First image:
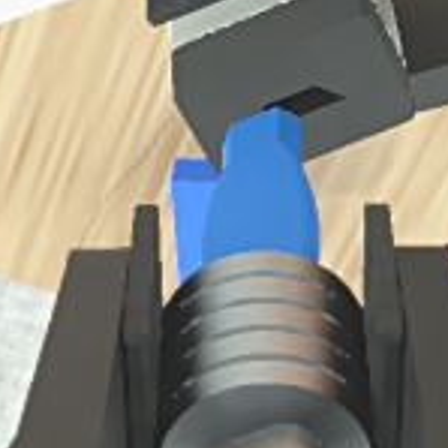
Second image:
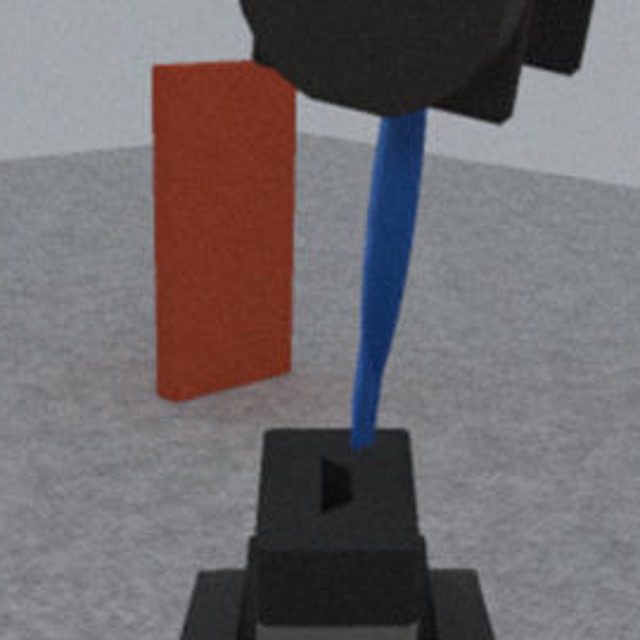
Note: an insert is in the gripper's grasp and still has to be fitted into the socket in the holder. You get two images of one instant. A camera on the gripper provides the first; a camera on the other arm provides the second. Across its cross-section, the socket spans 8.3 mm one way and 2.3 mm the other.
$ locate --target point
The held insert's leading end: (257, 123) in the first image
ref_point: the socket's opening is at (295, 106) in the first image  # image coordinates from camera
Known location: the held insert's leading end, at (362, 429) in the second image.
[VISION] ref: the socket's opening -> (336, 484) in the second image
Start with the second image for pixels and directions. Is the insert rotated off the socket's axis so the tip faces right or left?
Left
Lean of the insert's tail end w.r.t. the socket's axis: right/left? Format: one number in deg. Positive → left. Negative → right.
-6
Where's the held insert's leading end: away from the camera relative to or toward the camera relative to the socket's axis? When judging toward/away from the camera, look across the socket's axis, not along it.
Away
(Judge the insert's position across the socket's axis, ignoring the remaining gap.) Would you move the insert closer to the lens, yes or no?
Yes
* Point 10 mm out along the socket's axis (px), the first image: (304, 180)
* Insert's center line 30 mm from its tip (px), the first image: (262, 349)
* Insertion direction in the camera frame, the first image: [-0.06, -0.60, 0.79]
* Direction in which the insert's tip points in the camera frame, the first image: [-0.02, -0.52, 0.85]
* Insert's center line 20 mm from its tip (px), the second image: (398, 160)
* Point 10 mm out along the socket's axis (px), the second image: (336, 358)
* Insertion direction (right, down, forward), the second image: [0.00, 0.85, 0.53]
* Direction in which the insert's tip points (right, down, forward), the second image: [-0.11, 0.84, 0.53]
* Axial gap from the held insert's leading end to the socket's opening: 3 mm
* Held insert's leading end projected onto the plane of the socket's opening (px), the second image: (361, 466)
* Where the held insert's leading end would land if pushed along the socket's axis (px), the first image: (255, 101)
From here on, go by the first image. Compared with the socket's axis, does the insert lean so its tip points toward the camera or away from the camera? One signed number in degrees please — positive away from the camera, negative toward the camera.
+6
